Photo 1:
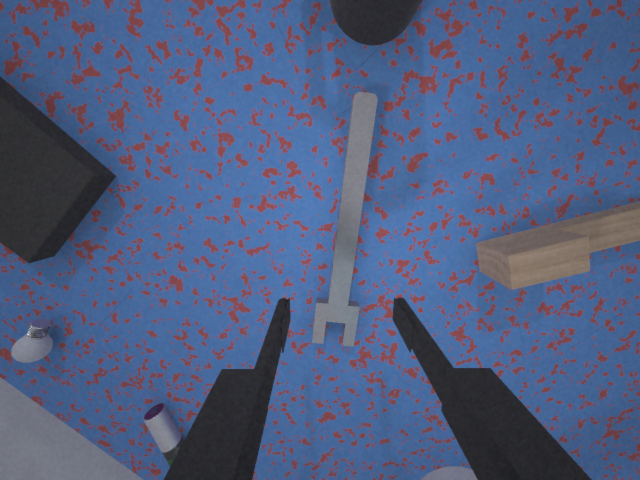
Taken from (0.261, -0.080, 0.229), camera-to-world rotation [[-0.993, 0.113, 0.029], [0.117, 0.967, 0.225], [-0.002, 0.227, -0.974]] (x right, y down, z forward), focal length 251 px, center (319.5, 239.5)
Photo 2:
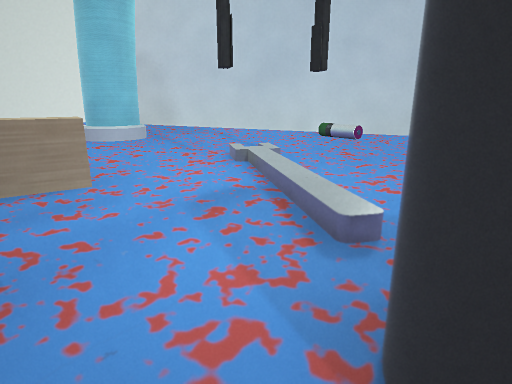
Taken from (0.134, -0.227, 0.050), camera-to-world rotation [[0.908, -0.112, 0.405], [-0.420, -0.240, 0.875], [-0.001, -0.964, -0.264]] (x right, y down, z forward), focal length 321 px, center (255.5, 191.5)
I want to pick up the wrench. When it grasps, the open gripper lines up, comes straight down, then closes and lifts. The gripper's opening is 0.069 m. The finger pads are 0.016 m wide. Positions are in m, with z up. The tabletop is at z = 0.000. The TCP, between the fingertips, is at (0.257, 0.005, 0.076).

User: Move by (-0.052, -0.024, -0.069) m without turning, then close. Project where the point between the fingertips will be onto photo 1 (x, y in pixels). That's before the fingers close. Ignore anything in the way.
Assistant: (389, 241)

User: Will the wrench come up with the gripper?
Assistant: No.

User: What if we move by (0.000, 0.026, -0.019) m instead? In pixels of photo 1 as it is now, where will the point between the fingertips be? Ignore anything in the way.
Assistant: (342, 327)

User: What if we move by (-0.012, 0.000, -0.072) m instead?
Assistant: (348, 270)
